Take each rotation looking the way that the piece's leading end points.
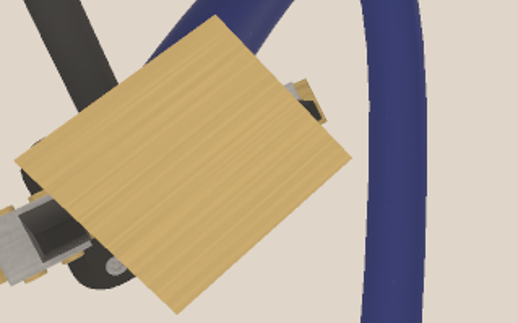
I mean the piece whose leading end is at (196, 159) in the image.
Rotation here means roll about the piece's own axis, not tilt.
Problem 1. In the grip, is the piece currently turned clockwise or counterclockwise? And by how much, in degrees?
15.4 degrees clockwise
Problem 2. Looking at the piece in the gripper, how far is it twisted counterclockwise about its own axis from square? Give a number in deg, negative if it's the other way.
-15.4
